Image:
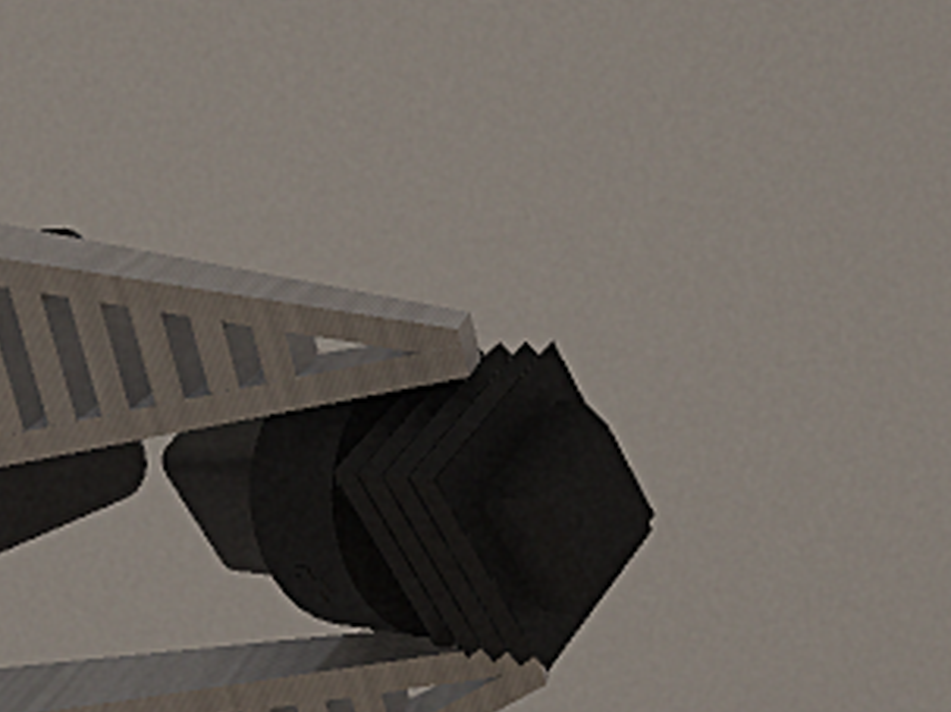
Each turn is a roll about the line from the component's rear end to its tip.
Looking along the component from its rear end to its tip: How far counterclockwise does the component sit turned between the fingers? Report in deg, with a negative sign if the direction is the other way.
-19
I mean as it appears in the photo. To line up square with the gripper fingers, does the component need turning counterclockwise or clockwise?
clockwise
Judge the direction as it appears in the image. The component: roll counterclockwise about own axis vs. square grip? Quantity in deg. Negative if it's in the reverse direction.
19
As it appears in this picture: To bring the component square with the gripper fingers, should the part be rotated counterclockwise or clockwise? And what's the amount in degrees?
19° clockwise
